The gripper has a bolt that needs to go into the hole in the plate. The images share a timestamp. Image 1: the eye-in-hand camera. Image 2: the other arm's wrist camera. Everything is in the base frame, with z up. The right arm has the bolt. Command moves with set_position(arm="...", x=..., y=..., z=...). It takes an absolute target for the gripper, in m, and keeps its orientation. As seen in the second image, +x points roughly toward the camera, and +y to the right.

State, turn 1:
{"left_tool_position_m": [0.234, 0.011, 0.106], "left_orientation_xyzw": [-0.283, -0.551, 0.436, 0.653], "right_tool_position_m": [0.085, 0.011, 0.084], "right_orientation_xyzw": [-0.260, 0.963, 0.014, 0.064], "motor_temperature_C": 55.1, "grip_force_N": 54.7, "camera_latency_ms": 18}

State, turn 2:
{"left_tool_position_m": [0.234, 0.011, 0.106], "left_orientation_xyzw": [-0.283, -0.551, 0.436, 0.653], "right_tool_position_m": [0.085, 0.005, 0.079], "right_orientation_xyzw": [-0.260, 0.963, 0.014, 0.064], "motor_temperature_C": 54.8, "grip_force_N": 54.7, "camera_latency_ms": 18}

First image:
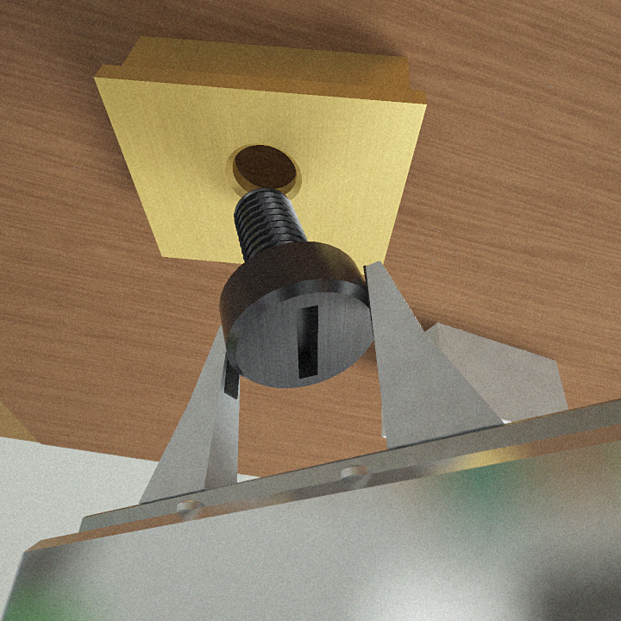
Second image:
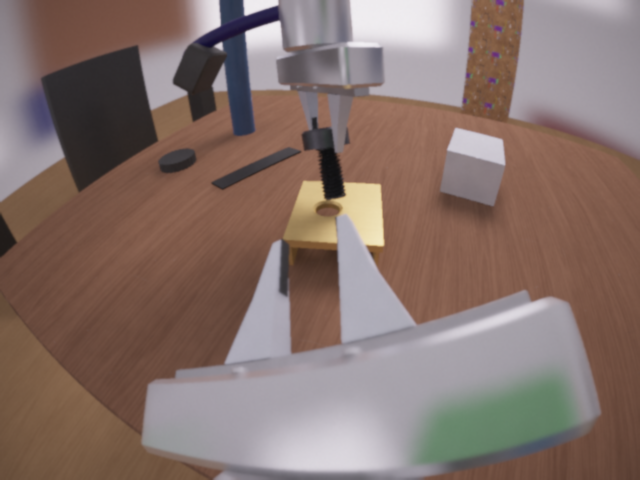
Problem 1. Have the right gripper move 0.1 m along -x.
set_position(arm="right", x=-0.015, y=0.005, z=0.079)
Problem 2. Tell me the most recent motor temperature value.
54.8 C
